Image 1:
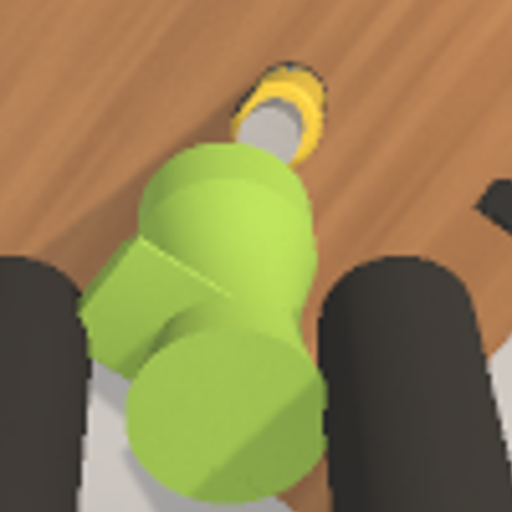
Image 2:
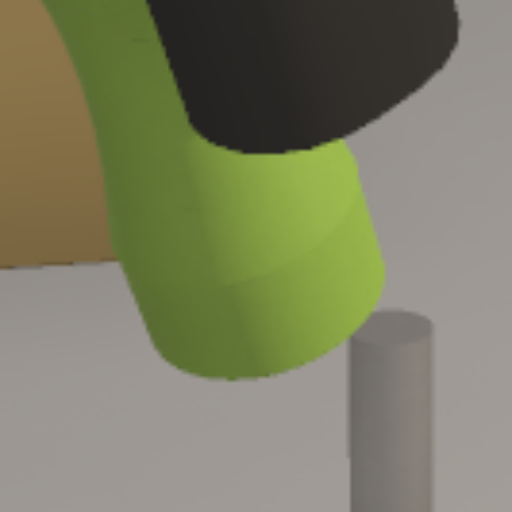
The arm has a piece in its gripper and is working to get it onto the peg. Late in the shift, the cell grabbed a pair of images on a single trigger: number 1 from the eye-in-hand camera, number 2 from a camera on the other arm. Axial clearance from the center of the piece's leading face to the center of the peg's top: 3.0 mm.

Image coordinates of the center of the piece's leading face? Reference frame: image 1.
[224, 219]
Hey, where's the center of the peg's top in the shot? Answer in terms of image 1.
[268, 138]
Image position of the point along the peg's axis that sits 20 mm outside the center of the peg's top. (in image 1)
[258, 157]
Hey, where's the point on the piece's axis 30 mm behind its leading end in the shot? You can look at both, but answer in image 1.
[227, 384]
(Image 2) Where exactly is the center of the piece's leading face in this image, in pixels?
[266, 298]
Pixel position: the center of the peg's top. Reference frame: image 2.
[390, 327]
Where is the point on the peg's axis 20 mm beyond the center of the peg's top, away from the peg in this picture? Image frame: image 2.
[389, 45]
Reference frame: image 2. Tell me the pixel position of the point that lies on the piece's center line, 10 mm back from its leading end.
[225, 183]
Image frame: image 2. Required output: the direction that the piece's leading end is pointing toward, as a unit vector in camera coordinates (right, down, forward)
[0.28, 0.72, 0.63]
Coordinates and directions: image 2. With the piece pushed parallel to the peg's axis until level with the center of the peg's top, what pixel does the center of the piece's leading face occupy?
[267, 338]
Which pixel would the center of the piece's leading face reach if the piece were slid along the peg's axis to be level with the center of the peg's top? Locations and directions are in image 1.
[226, 216]
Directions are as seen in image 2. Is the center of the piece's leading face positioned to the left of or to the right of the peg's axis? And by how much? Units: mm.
left, 8 mm
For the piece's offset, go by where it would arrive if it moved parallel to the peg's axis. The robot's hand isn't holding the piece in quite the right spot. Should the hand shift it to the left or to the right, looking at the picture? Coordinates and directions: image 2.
It should shift it to the right.
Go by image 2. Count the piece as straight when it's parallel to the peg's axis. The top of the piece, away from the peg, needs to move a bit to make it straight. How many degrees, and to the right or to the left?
13.1° to the right
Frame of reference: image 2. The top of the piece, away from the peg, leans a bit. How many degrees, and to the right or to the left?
13.1° to the left
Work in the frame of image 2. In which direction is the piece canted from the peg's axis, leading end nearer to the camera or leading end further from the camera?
further
